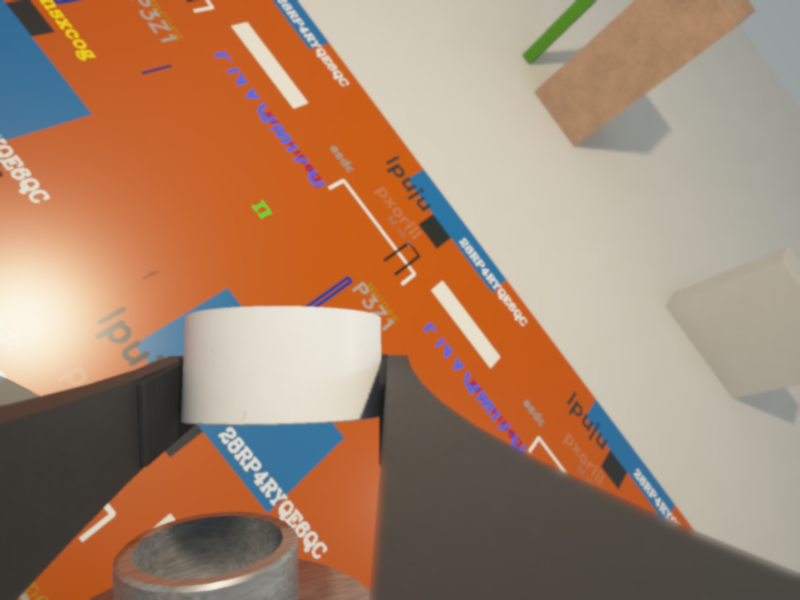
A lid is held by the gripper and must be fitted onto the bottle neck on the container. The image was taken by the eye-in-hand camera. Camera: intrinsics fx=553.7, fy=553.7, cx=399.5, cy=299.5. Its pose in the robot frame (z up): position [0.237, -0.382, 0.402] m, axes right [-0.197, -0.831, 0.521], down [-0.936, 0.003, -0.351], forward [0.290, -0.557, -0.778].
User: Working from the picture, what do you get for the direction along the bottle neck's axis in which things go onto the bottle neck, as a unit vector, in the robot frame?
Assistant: [-0.94, 0.00, -0.35]
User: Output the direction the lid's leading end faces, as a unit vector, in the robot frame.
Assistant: [-0.97, 0.07, -0.22]
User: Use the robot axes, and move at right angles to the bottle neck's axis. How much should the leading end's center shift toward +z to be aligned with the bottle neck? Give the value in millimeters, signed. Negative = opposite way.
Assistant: -10.5
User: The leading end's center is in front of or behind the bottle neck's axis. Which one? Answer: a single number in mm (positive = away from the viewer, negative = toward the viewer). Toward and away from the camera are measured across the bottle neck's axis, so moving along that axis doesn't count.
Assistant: -6.3
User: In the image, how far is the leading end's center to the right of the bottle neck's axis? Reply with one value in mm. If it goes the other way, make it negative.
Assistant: 16.4
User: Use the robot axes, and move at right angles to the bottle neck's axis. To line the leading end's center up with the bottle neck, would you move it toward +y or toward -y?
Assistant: +y
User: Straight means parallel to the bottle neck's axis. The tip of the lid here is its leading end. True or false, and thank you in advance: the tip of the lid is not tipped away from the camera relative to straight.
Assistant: True
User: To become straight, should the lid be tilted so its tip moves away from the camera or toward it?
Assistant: It should be tilted so its tip moves away from the camera.
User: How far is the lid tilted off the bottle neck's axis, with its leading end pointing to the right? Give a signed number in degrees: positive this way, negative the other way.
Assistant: -2
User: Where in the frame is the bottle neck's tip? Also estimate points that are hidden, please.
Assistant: (210, 543)
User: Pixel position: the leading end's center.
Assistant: (284, 418)
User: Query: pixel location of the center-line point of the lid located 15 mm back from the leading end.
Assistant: (285, 351)
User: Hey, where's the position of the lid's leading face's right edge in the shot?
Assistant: (378, 415)
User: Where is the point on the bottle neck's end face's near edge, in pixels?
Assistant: (204, 584)
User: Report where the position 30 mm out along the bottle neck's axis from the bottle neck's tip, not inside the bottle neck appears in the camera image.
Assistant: (210, 412)
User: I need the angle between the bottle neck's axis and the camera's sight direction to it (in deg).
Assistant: 67
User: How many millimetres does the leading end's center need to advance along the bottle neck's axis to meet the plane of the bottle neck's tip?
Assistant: 29.1 mm
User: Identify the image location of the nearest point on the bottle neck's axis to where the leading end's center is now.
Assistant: (210, 416)
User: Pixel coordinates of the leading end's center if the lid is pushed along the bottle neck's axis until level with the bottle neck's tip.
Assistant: (285, 546)
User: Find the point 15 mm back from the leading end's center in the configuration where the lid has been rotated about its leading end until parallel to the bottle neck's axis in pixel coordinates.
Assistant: (284, 351)
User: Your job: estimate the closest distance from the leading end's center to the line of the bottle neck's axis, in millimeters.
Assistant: 17.6
